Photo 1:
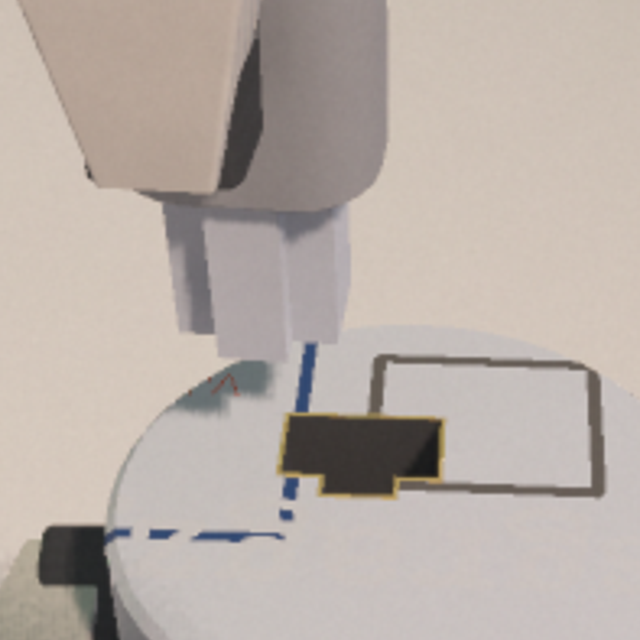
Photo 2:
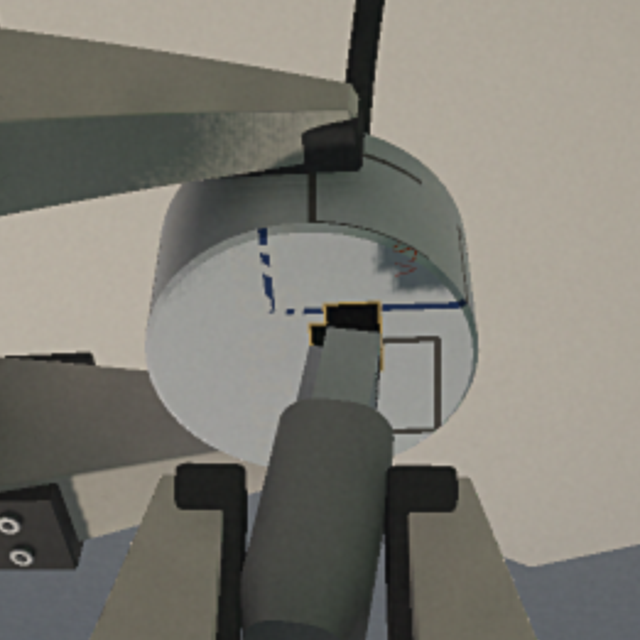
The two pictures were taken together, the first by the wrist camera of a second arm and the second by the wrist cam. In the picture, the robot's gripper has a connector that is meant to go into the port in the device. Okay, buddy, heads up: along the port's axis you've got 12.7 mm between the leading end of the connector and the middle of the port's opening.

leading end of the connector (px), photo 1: (265, 309)
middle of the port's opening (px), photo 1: (362, 446)
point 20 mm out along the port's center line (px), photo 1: (359, 228)
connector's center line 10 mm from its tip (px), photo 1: (257, 205)
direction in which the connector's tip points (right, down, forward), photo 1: [0.01, 0.59, 0.81]
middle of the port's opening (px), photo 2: (354, 338)
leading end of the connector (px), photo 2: (353, 363)
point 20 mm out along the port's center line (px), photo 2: (356, 444)
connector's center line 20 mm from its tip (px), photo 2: (329, 482)
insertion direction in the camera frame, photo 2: [0.02, -0.77, 0.64]
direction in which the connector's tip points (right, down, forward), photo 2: [0.16, -0.76, 0.62]
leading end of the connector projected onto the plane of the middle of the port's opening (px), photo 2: (352, 298)
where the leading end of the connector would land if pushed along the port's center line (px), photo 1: (273, 442)

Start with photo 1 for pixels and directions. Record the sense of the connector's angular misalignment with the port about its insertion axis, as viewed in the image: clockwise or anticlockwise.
clockwise

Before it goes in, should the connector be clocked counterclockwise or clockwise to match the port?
counterclockwise

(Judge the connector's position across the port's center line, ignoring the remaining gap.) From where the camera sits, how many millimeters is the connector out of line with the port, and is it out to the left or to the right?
6.8 mm, to the left

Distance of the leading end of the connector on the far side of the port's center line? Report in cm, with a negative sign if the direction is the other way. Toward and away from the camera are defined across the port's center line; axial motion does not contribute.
0.08

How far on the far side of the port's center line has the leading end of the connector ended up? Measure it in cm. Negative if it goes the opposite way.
0.08

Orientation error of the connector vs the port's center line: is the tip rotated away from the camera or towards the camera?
away

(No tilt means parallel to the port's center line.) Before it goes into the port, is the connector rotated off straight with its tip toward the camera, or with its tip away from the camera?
It's rotated with its tip away from the camera.

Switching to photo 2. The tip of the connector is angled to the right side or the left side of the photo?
It is angled to the right side.

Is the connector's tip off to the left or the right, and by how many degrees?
The right, 8°

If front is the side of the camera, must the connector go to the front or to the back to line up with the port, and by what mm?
To the back, 6.9 mm.
